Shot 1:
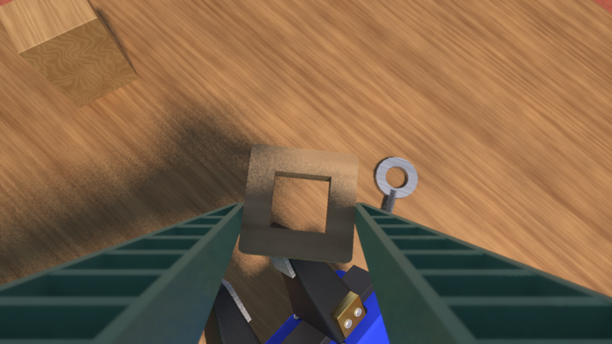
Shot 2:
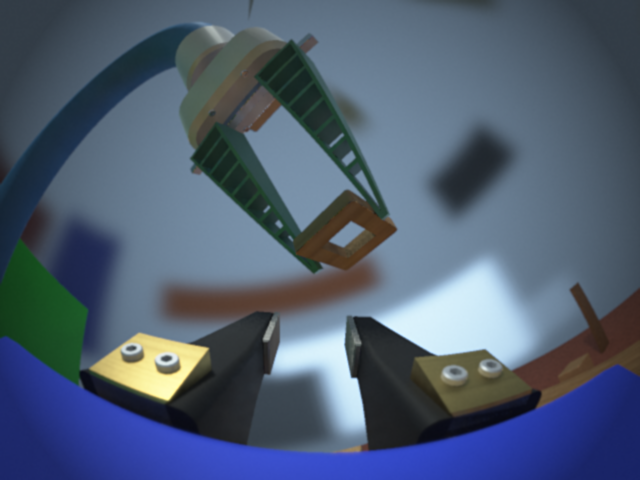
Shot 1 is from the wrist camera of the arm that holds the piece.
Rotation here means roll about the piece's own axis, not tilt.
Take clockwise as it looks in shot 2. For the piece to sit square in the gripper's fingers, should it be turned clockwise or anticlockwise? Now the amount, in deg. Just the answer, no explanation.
5° clockwise
